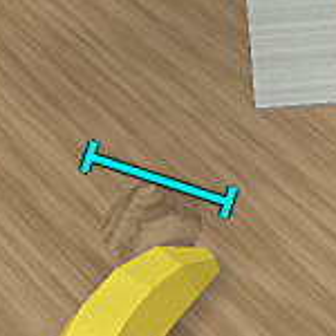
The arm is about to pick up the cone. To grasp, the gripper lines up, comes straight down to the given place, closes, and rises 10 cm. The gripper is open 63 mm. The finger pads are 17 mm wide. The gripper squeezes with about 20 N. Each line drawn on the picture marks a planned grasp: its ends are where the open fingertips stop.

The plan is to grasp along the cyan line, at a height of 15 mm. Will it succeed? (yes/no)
no
